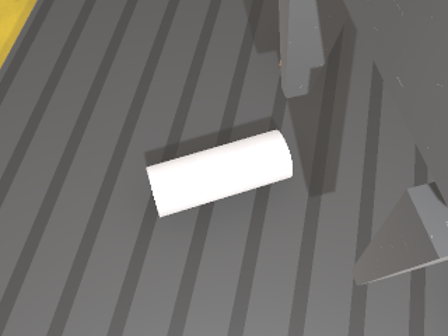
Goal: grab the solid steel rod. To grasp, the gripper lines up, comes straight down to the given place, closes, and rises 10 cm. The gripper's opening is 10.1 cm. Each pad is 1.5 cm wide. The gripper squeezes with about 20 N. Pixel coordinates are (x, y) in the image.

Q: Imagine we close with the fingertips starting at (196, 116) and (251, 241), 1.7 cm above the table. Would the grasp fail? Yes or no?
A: No
